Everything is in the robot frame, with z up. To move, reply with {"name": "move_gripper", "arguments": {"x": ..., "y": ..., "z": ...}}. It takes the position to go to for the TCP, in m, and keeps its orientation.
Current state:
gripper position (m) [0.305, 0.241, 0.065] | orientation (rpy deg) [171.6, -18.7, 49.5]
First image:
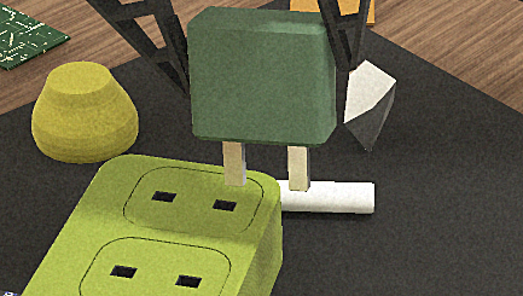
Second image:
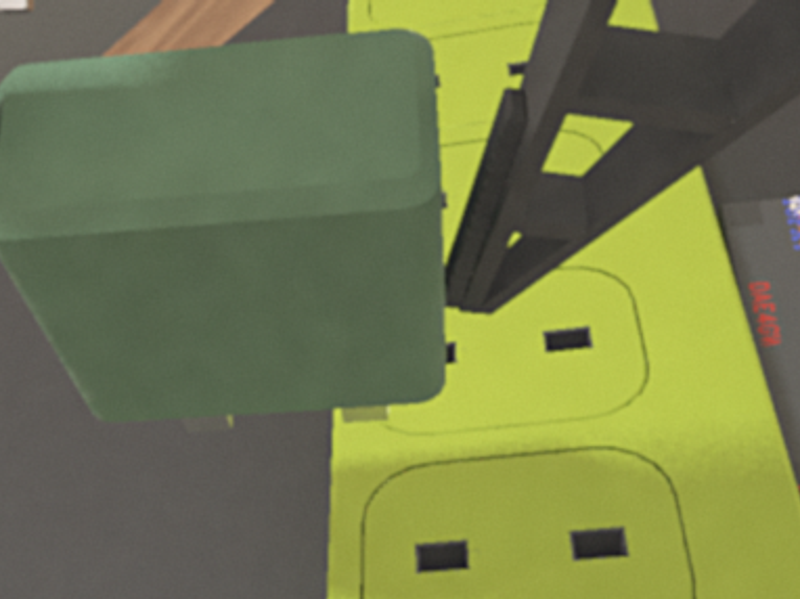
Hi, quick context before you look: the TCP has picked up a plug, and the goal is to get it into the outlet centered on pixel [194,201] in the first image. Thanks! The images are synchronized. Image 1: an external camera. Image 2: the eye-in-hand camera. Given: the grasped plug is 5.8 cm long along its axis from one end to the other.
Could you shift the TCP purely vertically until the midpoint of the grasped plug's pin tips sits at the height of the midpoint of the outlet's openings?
{"name": "move_gripper", "arguments": {"x": 0.305, "y": 0.241, "z": 0.045}}
